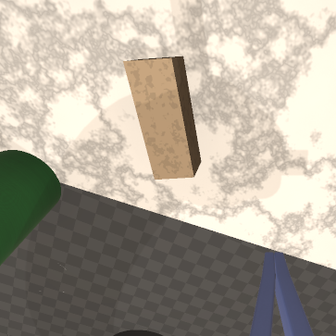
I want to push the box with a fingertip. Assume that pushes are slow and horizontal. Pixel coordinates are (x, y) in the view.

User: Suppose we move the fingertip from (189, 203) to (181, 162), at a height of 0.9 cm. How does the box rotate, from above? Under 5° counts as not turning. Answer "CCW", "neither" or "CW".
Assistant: neither
